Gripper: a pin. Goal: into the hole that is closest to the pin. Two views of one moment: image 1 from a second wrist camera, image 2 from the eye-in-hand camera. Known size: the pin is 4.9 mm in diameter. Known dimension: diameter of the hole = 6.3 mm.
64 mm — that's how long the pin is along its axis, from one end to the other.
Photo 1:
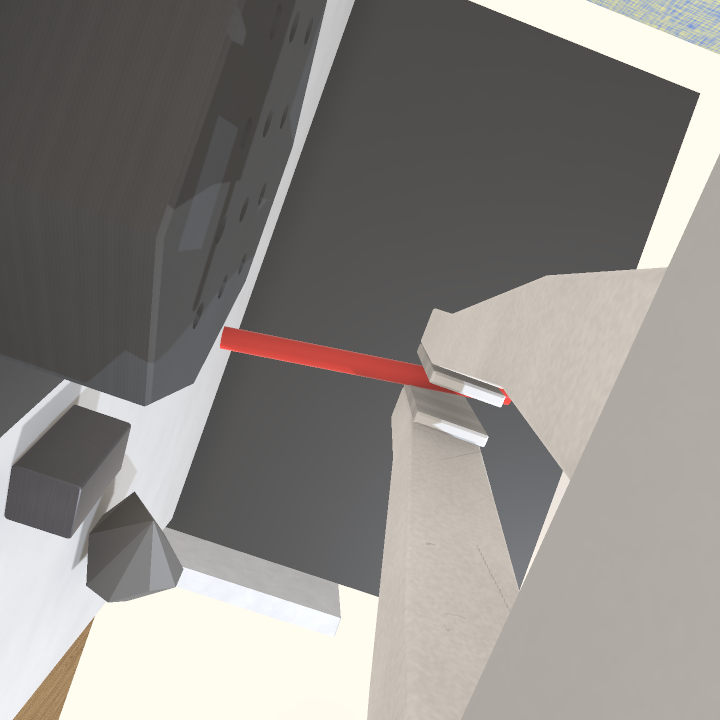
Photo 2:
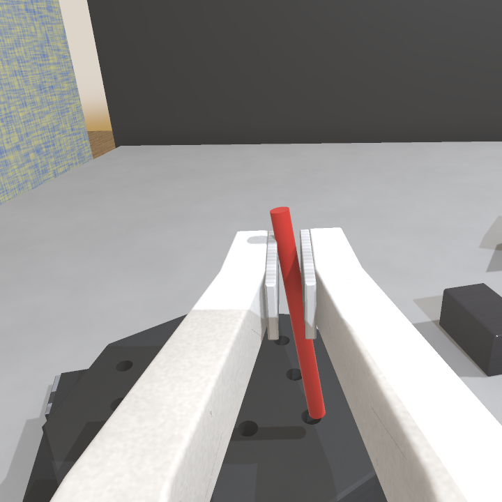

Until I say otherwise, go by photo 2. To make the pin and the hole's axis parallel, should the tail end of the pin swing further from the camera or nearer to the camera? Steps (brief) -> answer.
Tip at (317, 412)
50 mm back along its center line: (288, 260)
If it were straight, that would be at (316, 263)
The difference has a component of 4.3 px further from the camera
At about 1.82 px/mm, that's 4.3 / 1.82 = 2.4 mm
Its tail end leans asin(2.4 / 50) = 3° that way, so its tip points nearer to the camera
Final answer: nearer
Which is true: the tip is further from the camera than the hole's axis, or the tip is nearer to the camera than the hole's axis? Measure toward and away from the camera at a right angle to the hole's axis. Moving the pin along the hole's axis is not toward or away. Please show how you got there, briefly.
Photo 2: tip at (317, 412), hole at (311, 416)
Photo 1: tip at (222, 337), hole at (198, 315)
Let g be the gap along the axis, d the offset away from photo 2's camera, and s the offset to the right in photo 2
s ≈ 1.8 mm
In photo 2 it looks 1.1 mm out along the axis: 0.7 g + 0.71 d - 0.01 s = 1.1
In photo 1 it looks 6.2 mm out along the axis: 0.98 g + 0.17 d + 0.03 s = 6.2
Solving: g = 7.2 mm, d = -5.6 mm
Final answer: nearer
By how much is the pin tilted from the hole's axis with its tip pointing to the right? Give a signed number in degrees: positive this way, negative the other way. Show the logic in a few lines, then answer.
Tip at (317, 412)
50 mm back along its center line: (288, 260)
If it were straight, that would be at (316, 263)
The difference has a component of 27.7 px to the left
At about 3.98 px/mm, that's 27.7 / 3.98 = 7.0 mm
Its tail end leans asin(7.0 / 50) = 8° that way, so its tip points to the right
Final answer: 8
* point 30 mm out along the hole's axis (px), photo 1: (327, 361)
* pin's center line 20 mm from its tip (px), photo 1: (315, 355)
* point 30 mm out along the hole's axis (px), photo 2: (310, 338)
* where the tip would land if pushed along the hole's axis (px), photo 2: (317, 430)
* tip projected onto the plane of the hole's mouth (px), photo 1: (189, 325)
